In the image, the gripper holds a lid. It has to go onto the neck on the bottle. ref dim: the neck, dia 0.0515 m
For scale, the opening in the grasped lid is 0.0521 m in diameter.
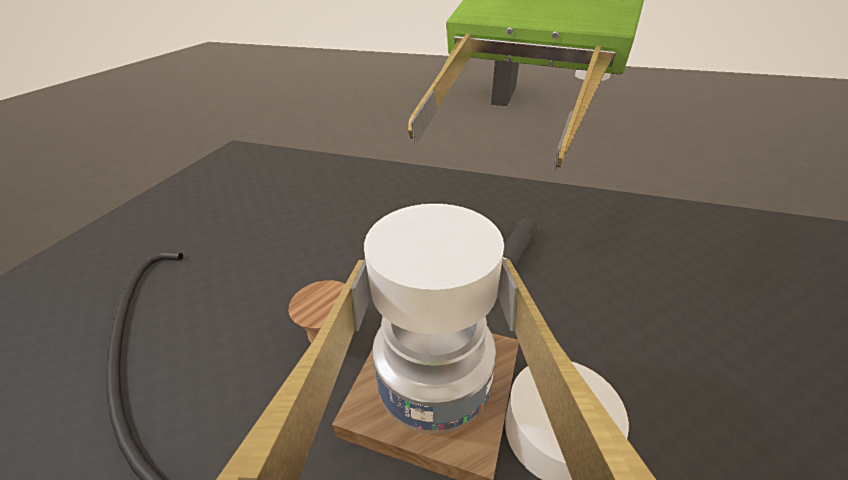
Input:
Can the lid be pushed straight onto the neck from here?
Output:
Yes. It's lined up and straight, so slide it straight on.
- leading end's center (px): (434, 284)
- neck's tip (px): (433, 319)
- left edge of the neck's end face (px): (383, 319)
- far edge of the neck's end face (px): (433, 284)
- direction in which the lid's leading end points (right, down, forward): [0.02, 0.78, 0.63]
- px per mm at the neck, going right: 2.0
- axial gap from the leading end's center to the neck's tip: 23.4 mm
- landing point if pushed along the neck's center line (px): (434, 319)
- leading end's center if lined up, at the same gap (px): (433, 284)
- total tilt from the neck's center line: 0 degrees
